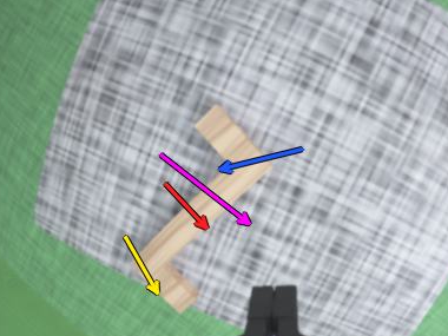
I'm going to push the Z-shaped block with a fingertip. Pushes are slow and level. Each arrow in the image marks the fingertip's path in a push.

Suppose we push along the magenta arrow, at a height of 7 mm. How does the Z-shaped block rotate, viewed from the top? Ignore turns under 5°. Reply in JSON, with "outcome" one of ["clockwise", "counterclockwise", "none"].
{"outcome": "clockwise"}

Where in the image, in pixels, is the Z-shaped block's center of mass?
(195, 216)

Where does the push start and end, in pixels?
From (161, 155) to (248, 223)
